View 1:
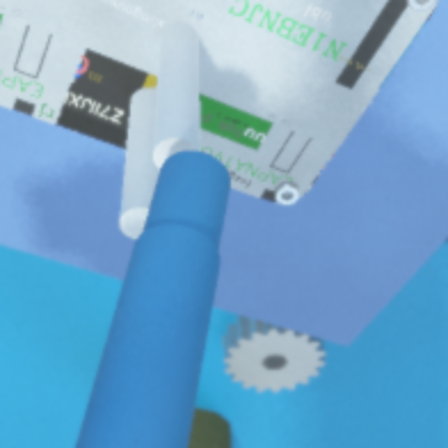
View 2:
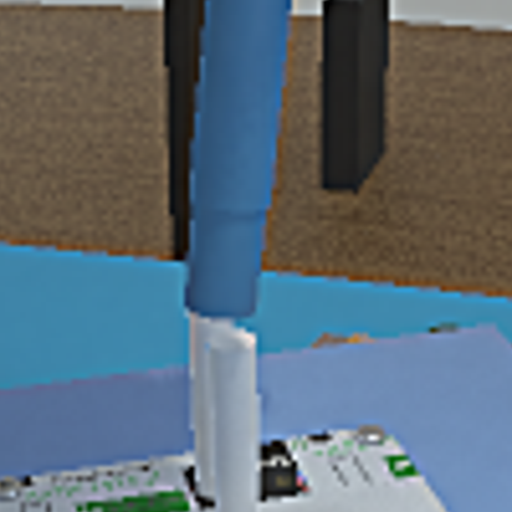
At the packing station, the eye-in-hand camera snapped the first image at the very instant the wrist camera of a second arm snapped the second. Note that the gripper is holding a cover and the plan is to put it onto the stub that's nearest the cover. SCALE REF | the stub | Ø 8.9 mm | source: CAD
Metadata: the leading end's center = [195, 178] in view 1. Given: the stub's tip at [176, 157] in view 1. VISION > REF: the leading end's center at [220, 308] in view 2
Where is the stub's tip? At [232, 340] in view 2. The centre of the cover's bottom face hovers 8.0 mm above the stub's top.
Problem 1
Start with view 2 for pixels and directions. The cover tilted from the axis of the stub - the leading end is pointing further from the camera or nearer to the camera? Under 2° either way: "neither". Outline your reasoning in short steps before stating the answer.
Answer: If it were straight, the cover would be seen about 65° from end-on
It's seen about 72° from end-on
Its back end leans 72 - 65 = 7° further from the camera, so its leading end points nearer to the camera
Answer: Nearer
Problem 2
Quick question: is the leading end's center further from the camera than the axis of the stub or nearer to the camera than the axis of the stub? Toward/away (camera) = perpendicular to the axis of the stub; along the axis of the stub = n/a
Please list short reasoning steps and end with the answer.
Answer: View 2: leading end at [220, 308], stub at [232, 340]
View 1: leading end at [195, 178], stub at [176, 157]
Let g be the gap along the axis, d the offset away from view 2's camera, and s the offset to the right in view 2
s ≈ -2.0 mm
In view 2 it looks 5.8 mm out along the axis: 0.9 g + 0.44 d = 5.8
In view 1 it looks 3.5 mm across the axis (right is positive): -0.56 d - 0.83 s = 3.5
Solving: g = 8.1 mm, d = -3.3 mm
Answer: Nearer
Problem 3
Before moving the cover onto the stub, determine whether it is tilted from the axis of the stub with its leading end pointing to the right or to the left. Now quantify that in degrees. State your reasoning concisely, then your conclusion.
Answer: Leading end at [220, 308]
50 mm back along its center line: [245, 31]
If it were straight, that would be at [213, 35]
The difference has a component of 32.3 px to the right
At about 5.94 px/mm, that's 32.3 / 5.94 = 5.4 mm
Its back end leans asin(5.4 / 50) = 6° that way, so its leading end points to the left
Answer: Left, 6°
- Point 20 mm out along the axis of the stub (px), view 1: [174, 229]
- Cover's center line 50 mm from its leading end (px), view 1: [140, 412]
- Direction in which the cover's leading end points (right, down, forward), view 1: [0.11, -0.74, 0.66]
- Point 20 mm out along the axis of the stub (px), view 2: [229, 239]
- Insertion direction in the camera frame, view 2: [-0.02, 0.89, 0.45]
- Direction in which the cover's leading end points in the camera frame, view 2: [-0.11, 0.94, 0.33]
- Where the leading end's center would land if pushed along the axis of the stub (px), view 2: [221, 348]
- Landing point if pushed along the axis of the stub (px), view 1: [195, 151]
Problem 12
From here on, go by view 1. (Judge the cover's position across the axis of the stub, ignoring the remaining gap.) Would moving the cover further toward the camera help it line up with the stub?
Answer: No
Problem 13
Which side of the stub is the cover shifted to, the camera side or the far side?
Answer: The camera side, 1.5 mm.
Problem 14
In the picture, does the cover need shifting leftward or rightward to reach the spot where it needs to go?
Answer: It needs shifting leftward.
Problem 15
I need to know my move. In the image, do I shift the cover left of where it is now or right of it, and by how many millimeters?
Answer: Left of it, 3.5 mm
